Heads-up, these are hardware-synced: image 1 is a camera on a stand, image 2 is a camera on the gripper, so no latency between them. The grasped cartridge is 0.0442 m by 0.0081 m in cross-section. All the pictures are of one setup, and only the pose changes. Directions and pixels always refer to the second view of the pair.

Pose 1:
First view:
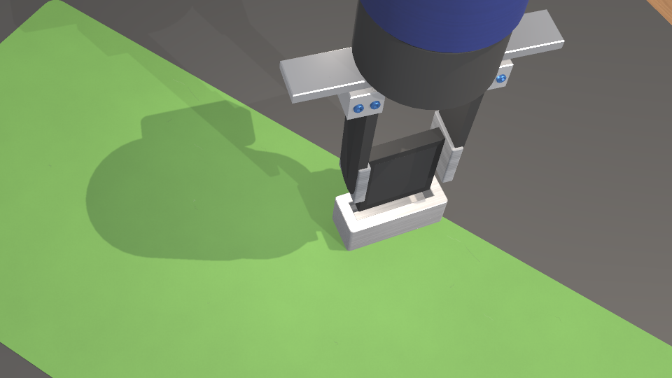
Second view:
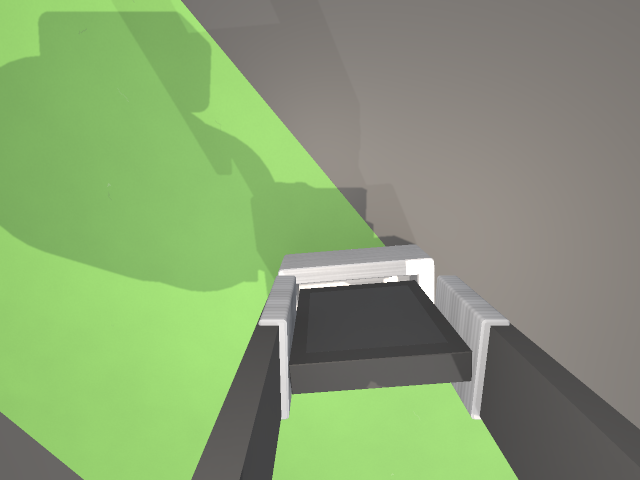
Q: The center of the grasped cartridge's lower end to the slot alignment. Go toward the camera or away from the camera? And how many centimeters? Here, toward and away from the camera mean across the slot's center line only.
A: 0.11 cm away
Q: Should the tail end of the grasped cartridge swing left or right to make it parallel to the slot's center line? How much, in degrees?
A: 0°
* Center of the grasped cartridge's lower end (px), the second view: [357, 294]
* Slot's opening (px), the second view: [357, 294]

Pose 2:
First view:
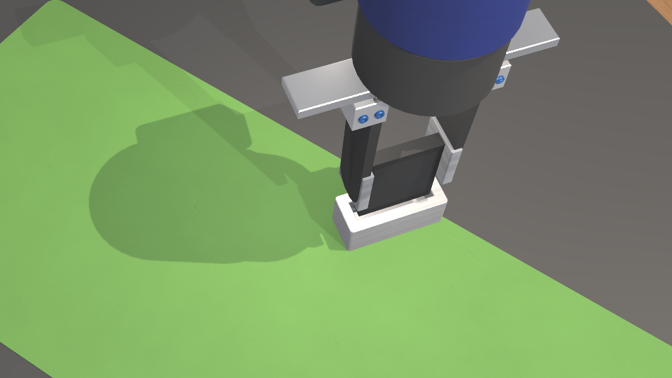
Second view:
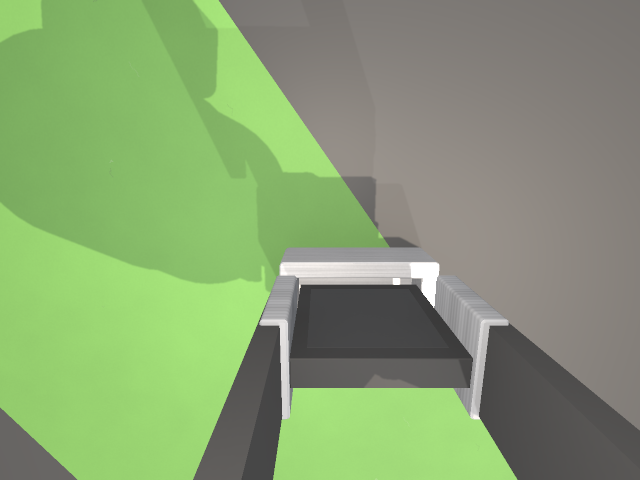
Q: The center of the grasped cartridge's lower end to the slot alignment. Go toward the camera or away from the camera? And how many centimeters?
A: 0.03 cm toward
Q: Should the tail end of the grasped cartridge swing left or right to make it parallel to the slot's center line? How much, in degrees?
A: 0°
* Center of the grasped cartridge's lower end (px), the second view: [358, 294]
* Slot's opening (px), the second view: [358, 293]

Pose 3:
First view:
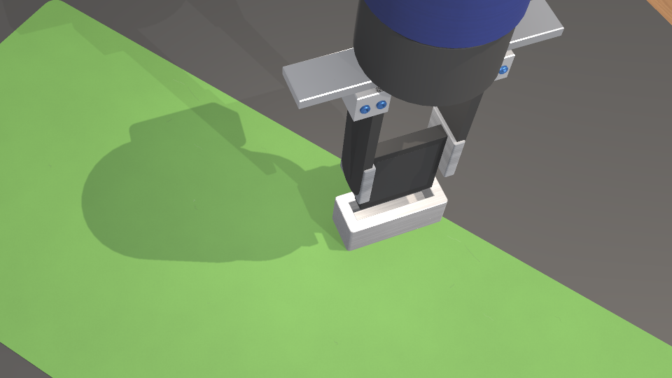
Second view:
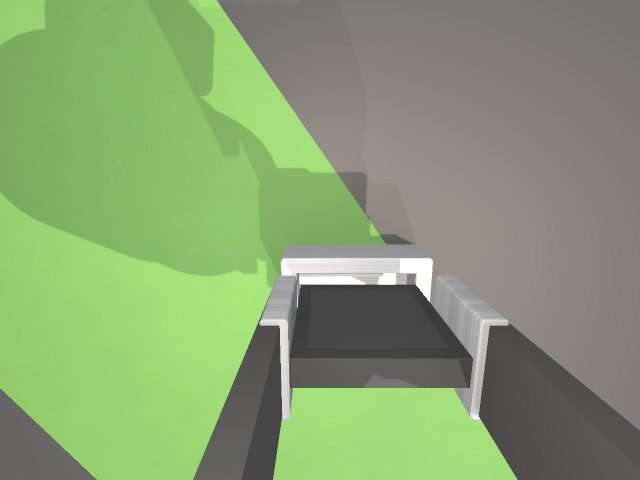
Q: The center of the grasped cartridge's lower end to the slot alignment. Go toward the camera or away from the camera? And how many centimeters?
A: 0.00 cm
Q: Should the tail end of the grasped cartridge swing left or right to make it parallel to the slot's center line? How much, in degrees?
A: 0°
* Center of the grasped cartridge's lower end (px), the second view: [358, 294]
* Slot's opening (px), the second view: [356, 287]

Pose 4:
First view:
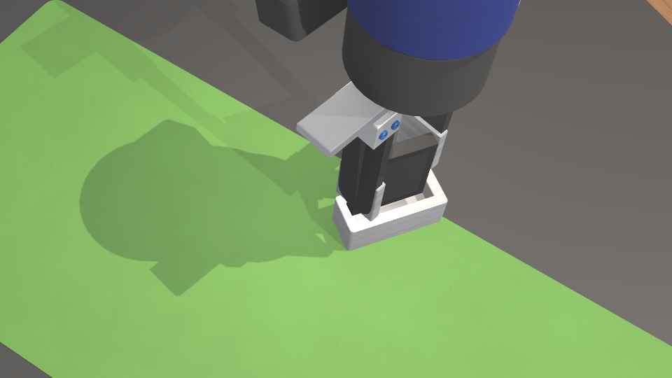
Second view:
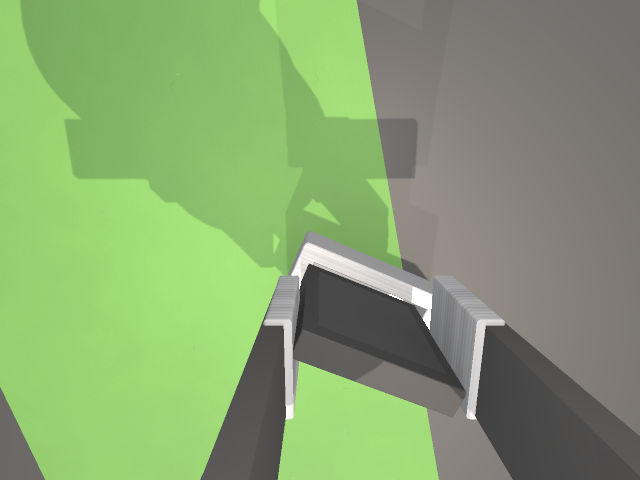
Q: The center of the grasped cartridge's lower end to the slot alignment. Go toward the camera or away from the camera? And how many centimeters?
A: 0.37 cm away
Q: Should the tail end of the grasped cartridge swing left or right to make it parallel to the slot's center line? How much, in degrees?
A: 0°
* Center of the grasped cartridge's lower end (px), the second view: [357, 293]
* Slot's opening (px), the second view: [365, 300]
